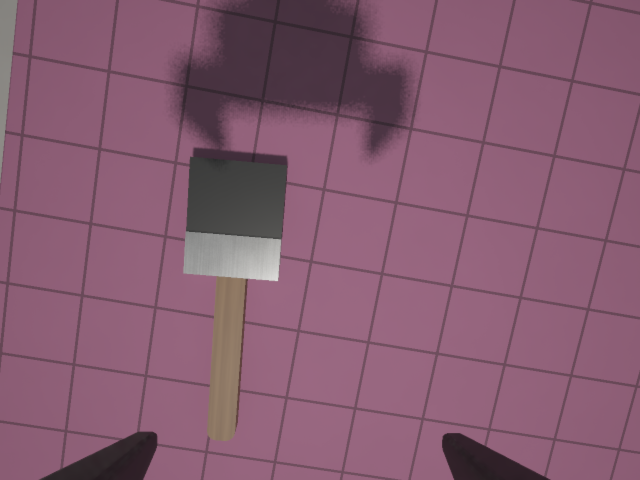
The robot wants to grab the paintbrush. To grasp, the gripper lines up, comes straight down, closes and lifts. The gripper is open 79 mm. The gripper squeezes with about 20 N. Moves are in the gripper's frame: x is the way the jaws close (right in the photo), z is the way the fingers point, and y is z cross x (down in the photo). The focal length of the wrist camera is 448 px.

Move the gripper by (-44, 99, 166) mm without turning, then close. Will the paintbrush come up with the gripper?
No.
